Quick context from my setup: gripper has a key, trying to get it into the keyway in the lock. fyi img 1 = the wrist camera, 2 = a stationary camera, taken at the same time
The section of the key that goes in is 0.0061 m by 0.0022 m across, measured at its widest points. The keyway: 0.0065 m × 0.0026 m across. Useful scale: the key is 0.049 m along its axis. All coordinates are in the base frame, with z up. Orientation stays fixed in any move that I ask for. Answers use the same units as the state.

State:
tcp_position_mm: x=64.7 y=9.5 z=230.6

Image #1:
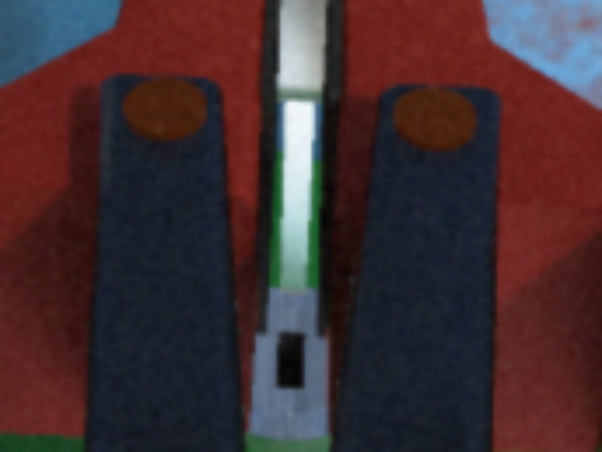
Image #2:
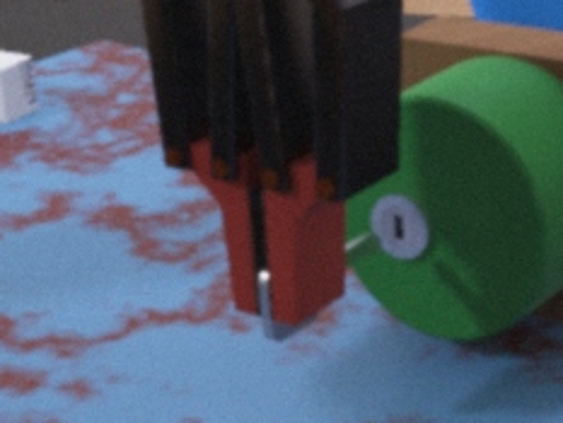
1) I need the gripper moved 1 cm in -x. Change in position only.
x=-10.0 y=0.0 z=0.0
